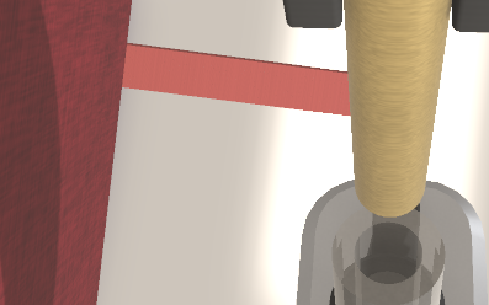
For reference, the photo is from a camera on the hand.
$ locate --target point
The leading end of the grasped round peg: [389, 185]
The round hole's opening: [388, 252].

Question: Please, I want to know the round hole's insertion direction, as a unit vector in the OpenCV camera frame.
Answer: [0.00, 0.66, 0.76]
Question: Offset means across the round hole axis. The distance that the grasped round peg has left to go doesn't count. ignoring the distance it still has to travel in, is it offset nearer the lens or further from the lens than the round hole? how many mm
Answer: further from the lens, 2 mm
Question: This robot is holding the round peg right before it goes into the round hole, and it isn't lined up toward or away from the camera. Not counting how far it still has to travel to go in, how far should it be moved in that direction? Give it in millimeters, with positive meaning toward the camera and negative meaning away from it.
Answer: +2 mm
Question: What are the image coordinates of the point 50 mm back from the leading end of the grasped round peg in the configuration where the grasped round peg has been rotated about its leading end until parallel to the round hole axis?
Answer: [394, 0]
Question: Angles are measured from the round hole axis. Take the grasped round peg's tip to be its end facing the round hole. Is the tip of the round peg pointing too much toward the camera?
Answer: No
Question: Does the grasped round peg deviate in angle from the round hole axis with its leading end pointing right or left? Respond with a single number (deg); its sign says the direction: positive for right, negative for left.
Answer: 0
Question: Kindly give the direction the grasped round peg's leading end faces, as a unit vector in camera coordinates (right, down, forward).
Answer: [0.00, 0.48, 0.88]
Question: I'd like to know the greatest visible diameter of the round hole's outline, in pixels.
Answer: 68 px
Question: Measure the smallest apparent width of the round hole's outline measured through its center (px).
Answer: 61 px
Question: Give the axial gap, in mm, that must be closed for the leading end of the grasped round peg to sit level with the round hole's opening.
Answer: 22 mm
